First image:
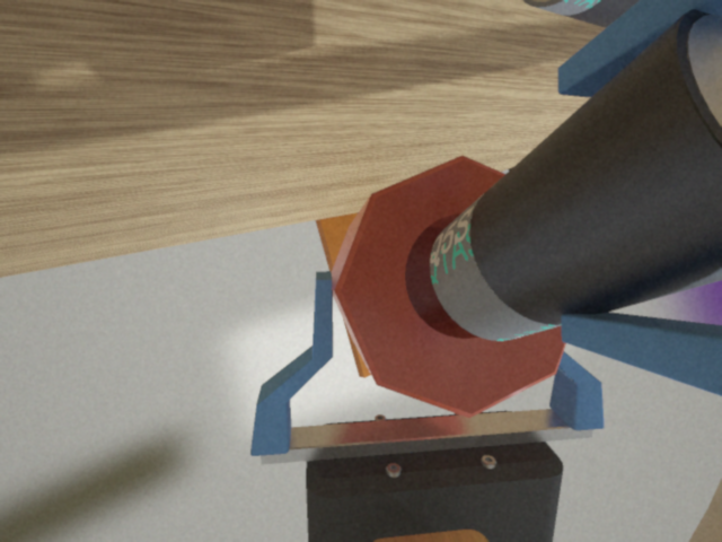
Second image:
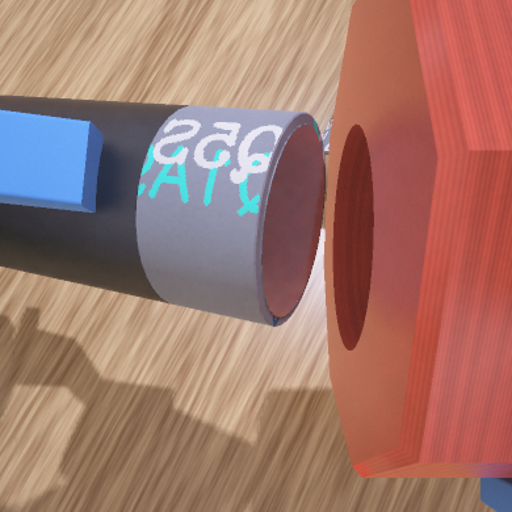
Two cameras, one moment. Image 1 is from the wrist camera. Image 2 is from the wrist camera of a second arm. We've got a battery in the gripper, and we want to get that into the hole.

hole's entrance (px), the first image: [466, 275]
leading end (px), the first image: [488, 276]
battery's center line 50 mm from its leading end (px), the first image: [690, 164]
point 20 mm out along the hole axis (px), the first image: [499, 276]
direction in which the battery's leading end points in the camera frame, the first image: [-0.29, 0.34, 0.89]
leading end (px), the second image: [297, 225]
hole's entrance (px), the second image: [348, 241]
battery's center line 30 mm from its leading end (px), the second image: [139, 203]
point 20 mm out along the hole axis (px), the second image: [222, 241]
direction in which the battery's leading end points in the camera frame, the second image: [0.93, 0.20, -0.32]
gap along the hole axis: 0.81 cm
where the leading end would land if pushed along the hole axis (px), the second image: [348, 225]
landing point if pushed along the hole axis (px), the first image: [475, 276]
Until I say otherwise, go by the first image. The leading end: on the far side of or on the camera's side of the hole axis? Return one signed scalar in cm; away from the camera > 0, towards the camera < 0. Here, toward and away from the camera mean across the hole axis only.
0.26
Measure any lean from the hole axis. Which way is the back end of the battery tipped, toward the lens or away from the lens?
Away from the lens
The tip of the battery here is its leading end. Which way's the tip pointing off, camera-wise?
Toward the camera.
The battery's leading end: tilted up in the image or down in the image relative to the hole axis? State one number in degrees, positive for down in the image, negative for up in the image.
19
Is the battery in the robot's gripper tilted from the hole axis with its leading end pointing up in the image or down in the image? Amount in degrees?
down, 19 degrees
